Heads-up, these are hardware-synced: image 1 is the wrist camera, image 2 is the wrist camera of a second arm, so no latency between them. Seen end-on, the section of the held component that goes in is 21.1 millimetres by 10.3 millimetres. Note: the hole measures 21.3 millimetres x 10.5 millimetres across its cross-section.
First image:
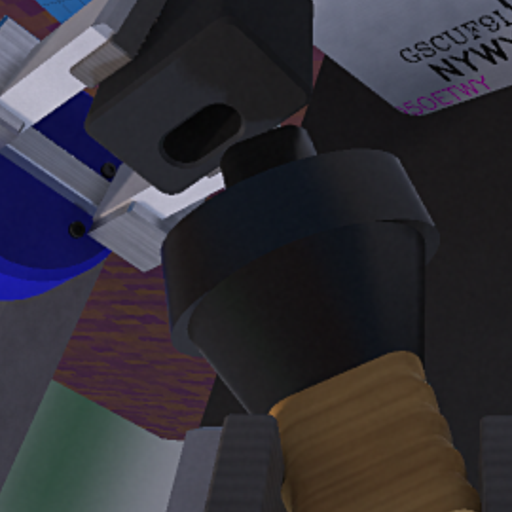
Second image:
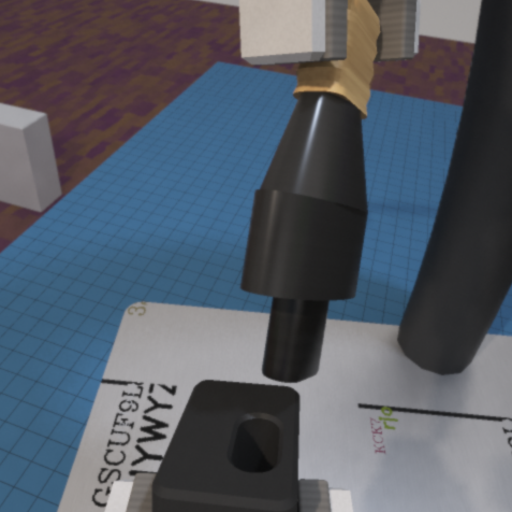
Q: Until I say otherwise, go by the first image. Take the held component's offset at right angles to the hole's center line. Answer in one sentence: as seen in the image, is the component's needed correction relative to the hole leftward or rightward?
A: Its needed correction is leftward.
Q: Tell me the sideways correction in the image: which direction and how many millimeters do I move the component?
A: Left, 14.7 mm
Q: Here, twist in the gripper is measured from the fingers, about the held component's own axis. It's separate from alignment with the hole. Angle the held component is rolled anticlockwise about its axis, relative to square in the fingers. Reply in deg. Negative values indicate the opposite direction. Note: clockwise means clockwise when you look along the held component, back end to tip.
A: 10
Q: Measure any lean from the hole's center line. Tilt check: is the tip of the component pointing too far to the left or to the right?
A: left
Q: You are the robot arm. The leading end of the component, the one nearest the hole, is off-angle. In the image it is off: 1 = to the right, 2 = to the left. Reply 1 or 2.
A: 2
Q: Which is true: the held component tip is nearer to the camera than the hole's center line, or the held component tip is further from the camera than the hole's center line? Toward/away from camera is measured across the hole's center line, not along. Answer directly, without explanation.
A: Nearer
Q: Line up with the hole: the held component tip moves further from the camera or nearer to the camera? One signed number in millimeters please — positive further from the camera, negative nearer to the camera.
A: 5.9
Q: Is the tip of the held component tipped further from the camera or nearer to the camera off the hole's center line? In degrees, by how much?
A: Further, 5 degrees
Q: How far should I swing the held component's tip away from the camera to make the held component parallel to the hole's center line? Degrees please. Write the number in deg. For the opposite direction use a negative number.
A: -5
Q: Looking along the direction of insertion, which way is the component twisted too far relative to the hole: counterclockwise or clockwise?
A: clockwise
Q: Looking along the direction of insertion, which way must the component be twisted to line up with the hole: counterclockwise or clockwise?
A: counterclockwise
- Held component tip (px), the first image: (265, 150)
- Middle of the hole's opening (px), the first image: (202, 136)
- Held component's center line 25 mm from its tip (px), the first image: (288, 220)
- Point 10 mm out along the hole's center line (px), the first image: (196, 163)
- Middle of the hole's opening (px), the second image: (256, 439)
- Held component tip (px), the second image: (290, 373)
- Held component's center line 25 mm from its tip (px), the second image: (305, 278)
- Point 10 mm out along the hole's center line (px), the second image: (257, 401)
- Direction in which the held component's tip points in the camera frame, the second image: [-0.15, 0.99, -0.01]
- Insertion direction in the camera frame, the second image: [-0.02, 0.98, 0.19]
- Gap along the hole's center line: 10.5 mm
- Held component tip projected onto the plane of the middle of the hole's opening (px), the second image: (288, 409)
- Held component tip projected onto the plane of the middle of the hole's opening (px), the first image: (267, 122)
